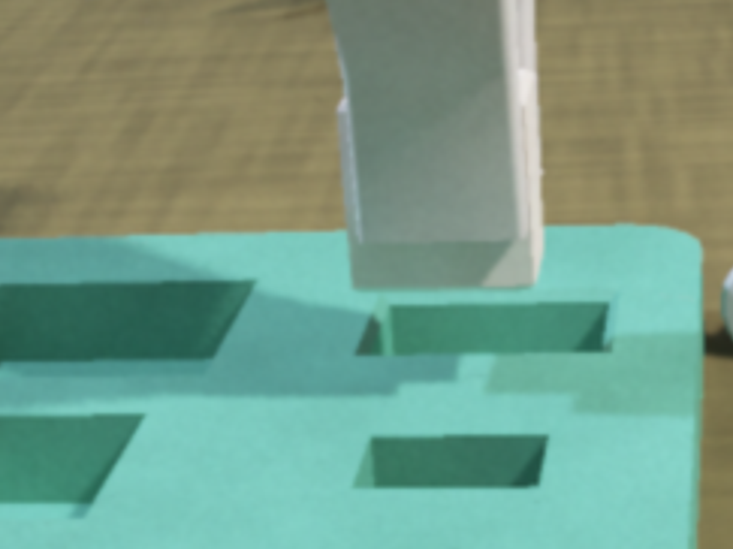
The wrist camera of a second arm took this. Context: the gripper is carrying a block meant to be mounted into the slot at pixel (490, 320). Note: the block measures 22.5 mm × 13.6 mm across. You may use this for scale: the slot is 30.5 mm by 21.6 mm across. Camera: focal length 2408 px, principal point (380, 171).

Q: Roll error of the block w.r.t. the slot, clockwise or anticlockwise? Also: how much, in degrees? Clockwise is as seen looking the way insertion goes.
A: 0.0°

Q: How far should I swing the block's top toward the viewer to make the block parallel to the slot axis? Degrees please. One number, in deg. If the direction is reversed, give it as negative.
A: -1.3

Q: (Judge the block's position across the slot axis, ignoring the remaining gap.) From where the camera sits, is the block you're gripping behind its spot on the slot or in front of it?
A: In front

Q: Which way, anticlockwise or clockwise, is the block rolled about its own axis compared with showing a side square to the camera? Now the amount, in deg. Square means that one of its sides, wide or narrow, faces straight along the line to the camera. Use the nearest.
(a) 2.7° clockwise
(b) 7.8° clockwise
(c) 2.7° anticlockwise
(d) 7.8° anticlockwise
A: b

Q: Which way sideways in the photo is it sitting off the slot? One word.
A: left

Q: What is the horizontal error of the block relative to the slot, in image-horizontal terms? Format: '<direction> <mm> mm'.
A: left 5 mm

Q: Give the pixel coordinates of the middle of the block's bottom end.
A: (449, 274)

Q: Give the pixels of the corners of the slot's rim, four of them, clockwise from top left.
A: (388, 295), (609, 291), (601, 348), (366, 351)

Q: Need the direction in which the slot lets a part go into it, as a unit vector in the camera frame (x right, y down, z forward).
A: [0.07, 0.96, 0.29]

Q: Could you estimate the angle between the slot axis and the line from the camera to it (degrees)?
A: 69.7

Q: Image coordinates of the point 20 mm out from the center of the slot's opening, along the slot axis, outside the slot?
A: (482, 177)

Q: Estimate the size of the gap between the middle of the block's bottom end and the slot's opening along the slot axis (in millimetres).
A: 13

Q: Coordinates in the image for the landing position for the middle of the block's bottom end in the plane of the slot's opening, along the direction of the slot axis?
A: (455, 373)
